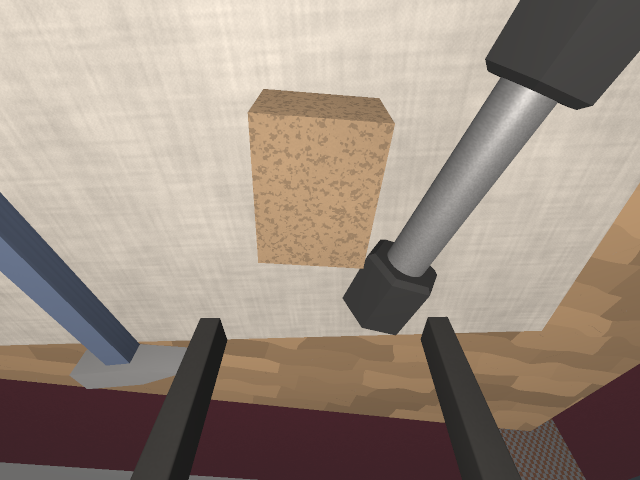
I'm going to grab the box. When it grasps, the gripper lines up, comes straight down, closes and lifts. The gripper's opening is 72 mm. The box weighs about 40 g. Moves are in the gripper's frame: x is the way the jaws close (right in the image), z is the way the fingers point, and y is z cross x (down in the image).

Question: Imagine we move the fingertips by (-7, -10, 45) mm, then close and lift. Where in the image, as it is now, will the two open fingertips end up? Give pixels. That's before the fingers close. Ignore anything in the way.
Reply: (229, 234) and (387, 233)

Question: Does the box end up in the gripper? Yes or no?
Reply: No
